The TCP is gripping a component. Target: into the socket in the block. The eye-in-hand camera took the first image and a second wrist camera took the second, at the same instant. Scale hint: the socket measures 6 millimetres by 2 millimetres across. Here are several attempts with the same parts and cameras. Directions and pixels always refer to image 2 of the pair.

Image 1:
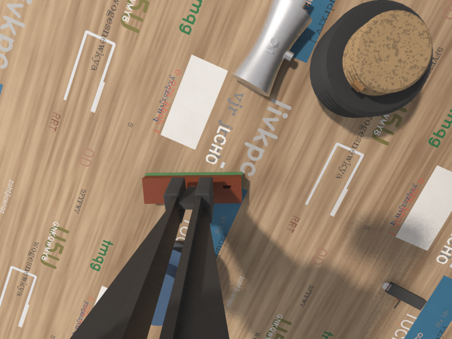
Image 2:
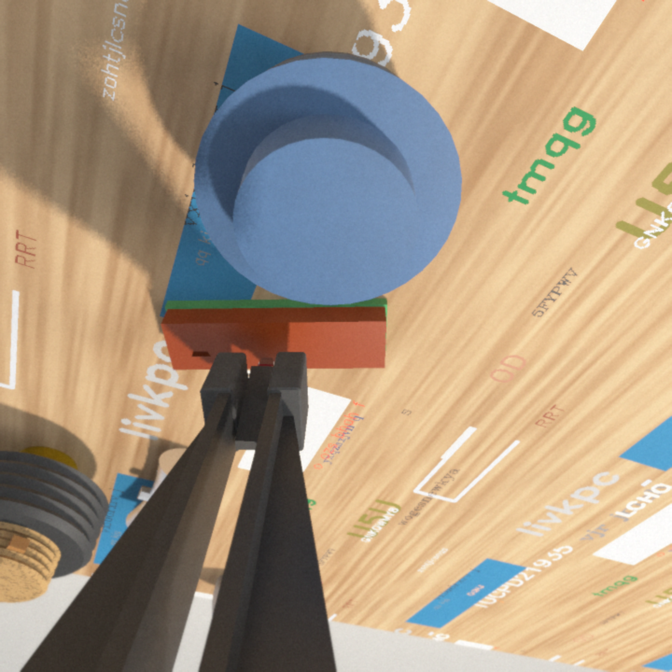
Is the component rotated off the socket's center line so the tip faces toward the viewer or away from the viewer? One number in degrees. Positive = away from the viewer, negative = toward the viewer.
0.0
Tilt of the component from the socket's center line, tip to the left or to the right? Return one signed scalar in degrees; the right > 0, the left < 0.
0.0
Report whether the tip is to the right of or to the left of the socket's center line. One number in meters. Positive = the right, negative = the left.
0.0198
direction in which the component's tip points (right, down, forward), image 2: [0.02, -0.61, 0.80]

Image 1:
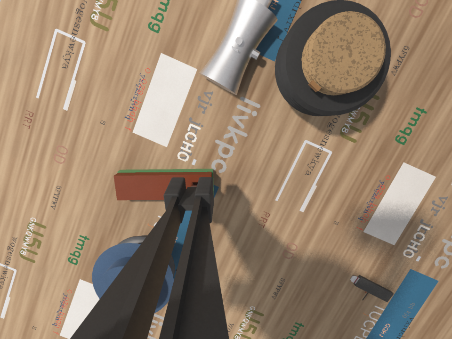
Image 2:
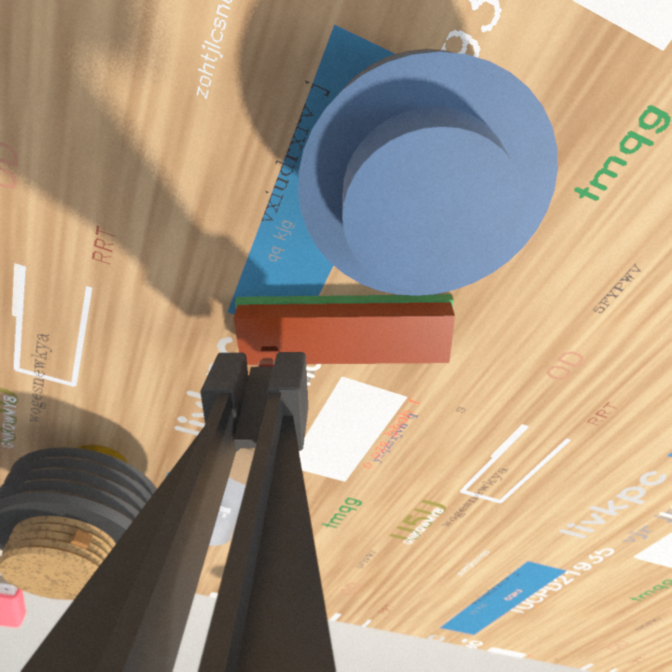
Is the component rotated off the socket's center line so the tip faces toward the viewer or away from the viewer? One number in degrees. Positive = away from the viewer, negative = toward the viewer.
0.1
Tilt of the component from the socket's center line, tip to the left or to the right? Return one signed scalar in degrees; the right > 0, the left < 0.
0.0
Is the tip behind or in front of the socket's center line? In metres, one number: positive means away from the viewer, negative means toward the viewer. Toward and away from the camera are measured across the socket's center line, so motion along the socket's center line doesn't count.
-0.0001
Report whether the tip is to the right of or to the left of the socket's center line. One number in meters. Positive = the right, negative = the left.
0.0001
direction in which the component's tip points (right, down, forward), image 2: [0.02, -0.58, 0.81]

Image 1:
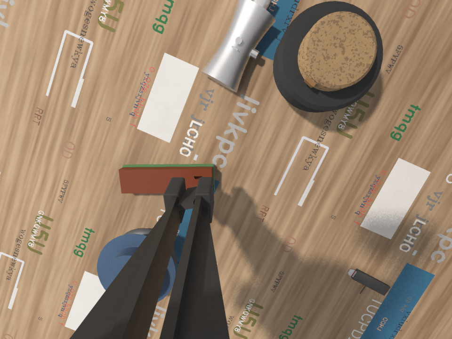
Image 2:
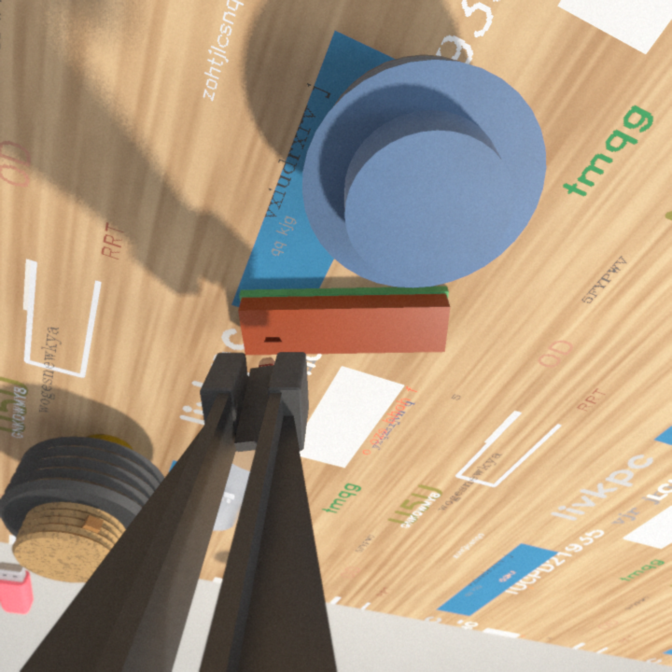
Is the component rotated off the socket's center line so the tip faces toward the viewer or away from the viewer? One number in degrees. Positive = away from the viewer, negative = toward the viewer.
-0.8
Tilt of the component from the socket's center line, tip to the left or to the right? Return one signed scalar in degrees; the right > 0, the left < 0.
0.5
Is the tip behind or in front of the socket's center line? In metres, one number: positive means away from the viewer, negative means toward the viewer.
-0.0024
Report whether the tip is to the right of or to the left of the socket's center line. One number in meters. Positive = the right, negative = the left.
-0.0006
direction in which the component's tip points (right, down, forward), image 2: [0.02, -0.61, 0.80]
